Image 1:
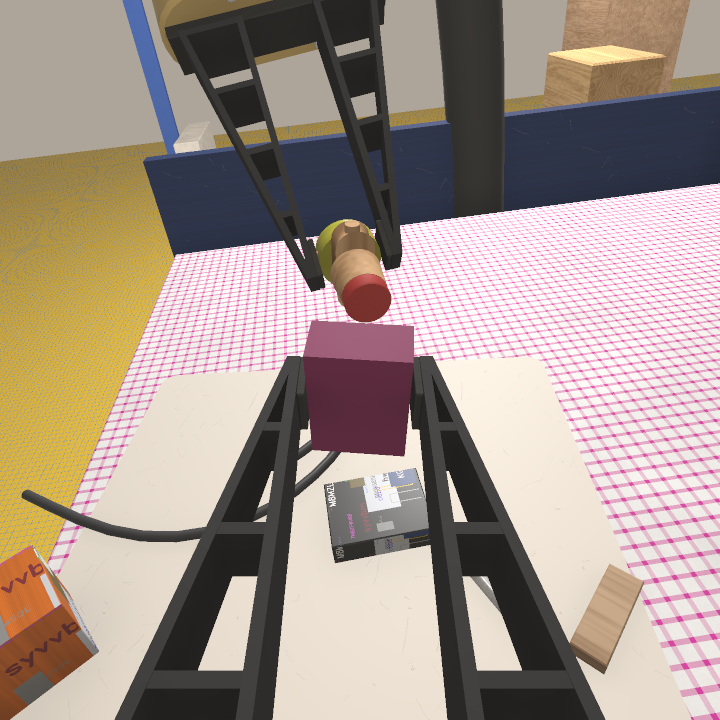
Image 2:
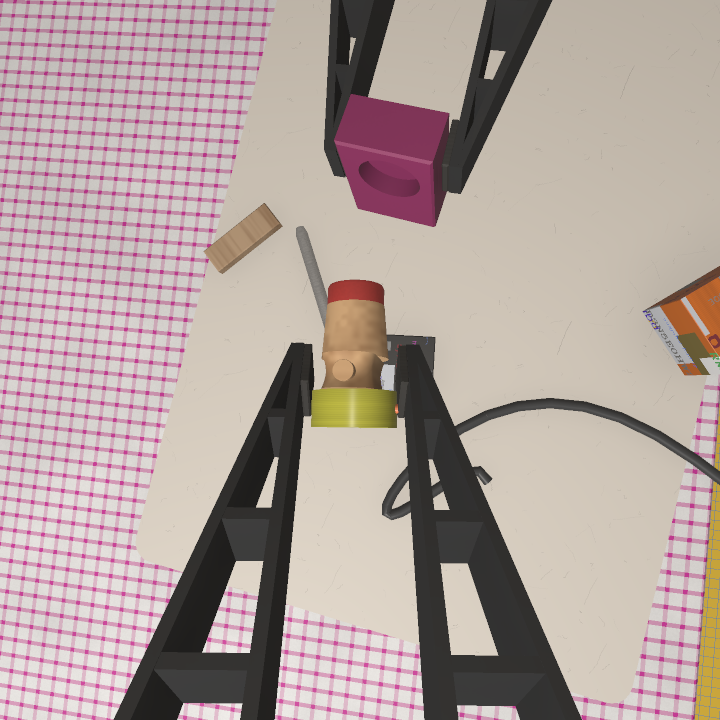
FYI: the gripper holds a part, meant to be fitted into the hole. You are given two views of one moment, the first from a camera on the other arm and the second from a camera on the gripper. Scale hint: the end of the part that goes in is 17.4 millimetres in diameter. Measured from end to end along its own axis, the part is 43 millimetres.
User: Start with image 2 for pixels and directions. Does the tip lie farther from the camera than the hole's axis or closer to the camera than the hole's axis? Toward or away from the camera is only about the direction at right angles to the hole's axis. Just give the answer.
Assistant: Farther

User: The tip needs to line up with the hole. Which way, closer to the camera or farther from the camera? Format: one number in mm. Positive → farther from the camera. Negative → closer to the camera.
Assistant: -5.3

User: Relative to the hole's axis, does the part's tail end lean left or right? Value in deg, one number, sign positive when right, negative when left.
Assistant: 18

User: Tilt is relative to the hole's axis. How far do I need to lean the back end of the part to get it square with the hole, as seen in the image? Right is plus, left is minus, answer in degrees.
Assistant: -18°

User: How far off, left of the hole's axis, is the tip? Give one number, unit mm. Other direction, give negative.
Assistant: -1.3

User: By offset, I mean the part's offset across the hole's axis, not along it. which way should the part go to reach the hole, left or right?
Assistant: left

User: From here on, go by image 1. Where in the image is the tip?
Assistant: [368, 303]

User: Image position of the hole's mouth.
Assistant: [360, 357]

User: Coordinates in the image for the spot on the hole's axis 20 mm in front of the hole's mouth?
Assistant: [365, 316]

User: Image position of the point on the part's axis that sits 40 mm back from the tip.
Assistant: [346, 251]

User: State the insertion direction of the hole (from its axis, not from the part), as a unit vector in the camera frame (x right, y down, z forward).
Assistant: [-0.09, 0.68, -0.72]

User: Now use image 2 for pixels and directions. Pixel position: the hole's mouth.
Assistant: [389, 179]

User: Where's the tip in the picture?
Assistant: [356, 287]

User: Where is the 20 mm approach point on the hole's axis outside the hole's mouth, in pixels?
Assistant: [368, 238]

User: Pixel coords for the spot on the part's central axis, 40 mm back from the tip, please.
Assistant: [354, 417]

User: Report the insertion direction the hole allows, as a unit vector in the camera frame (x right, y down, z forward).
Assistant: [0.32, -0.94, 0.13]

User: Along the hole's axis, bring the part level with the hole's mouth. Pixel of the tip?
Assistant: [390, 188]

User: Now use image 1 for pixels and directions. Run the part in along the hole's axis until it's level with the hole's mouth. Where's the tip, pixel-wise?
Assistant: [360, 369]

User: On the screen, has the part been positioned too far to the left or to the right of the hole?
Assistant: It has been positioned too far to the right.

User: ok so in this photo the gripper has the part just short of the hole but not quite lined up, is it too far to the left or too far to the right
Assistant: too far to the right
